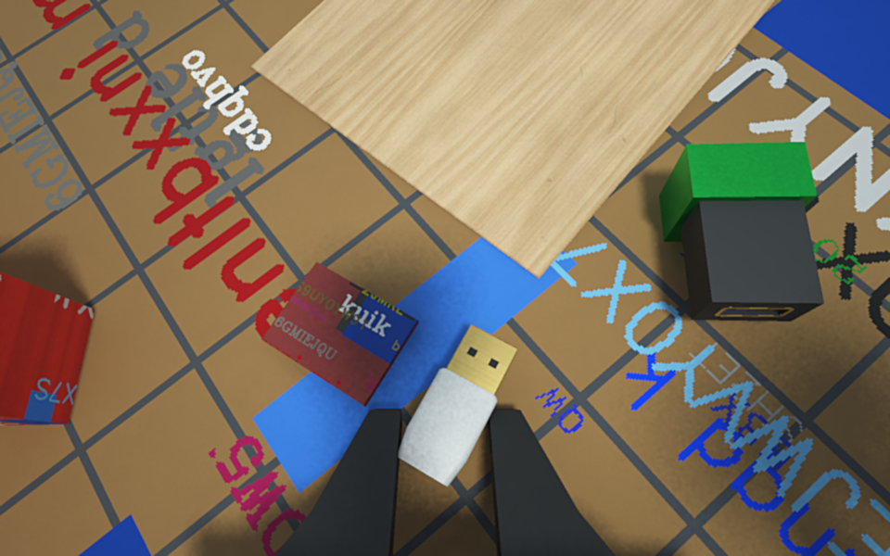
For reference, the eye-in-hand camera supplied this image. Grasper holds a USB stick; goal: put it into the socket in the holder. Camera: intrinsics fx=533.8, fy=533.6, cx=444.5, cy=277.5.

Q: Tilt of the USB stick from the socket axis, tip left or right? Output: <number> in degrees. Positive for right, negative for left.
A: +24
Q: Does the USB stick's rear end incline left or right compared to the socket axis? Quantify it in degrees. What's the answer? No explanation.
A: 24° left
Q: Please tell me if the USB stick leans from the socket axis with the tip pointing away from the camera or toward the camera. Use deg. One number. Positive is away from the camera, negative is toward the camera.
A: +10
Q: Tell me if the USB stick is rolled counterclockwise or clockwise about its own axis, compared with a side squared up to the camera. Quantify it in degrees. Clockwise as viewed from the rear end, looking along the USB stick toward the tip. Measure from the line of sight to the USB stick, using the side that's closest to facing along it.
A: 2° counterclockwise
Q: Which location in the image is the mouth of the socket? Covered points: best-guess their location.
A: (753, 312)
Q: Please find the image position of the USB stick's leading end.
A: (493, 338)
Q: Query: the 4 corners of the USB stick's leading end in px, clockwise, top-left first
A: (471, 323), (518, 348), (515, 353), (469, 329)
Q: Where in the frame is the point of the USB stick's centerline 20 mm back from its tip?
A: (451, 417)
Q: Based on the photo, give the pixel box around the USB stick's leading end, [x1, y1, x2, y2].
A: [469, 323, 518, 353]
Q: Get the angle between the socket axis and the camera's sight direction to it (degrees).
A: 74
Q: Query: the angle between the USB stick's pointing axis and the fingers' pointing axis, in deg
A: 41
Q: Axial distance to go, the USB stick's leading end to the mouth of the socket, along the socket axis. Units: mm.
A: 5 mm
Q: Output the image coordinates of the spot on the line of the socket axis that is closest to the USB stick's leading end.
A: (757, 335)
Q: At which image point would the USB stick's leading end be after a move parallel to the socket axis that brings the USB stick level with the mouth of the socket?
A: (494, 317)
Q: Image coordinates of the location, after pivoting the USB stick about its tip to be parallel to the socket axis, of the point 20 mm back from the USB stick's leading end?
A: (492, 429)
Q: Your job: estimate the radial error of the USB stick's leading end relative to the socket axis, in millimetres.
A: 54
